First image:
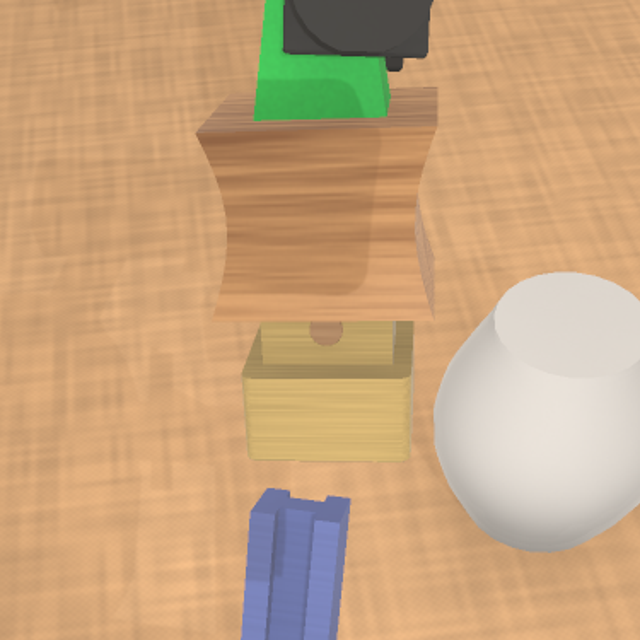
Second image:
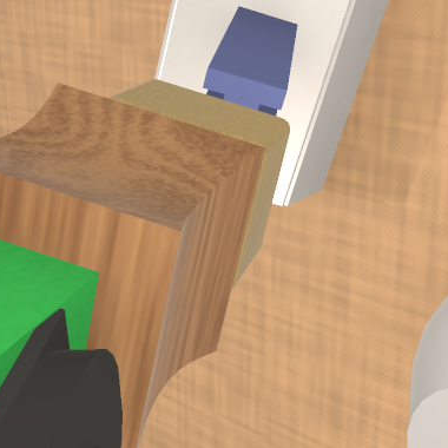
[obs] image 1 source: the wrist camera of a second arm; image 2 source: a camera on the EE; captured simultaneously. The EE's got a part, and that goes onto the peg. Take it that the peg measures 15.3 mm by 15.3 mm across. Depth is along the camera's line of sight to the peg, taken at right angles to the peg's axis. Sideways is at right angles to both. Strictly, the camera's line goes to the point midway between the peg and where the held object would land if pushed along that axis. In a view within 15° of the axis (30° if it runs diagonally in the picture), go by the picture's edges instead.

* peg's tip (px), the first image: [302, 504]
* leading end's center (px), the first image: [333, 426]
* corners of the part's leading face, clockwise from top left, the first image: [267, 394], [413, 394], [410, 463], [245, 461]
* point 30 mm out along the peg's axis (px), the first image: [317, 332]
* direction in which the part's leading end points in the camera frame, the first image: [0.05, 0.86, 0.50]
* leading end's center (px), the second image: [205, 167]
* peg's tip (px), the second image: [237, 114]
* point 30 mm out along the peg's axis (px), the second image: [213, 192]
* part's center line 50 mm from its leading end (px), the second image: [19, 324]
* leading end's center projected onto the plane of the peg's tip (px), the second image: [218, 131]
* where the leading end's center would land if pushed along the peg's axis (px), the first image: [325, 512]

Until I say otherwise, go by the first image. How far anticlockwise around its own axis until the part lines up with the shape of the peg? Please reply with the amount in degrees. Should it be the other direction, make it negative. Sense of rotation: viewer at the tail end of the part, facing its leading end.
-4

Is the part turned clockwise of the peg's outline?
No.

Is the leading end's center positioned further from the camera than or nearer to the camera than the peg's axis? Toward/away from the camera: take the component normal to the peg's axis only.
nearer

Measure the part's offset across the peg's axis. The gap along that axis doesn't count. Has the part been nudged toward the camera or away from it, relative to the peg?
Toward it

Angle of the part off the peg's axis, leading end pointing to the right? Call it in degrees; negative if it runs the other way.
7

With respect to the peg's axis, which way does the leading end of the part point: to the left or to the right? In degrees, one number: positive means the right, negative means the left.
7

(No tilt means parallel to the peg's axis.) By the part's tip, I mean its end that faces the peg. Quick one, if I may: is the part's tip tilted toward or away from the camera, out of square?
Away

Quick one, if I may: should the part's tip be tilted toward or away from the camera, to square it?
Toward

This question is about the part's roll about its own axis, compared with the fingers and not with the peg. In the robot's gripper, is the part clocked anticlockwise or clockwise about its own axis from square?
clockwise

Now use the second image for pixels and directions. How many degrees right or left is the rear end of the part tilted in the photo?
14° left.

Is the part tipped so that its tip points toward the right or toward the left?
Its tip points toward the right.

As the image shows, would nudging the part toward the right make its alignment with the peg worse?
No

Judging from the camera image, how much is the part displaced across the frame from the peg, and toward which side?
2 mm toward the left
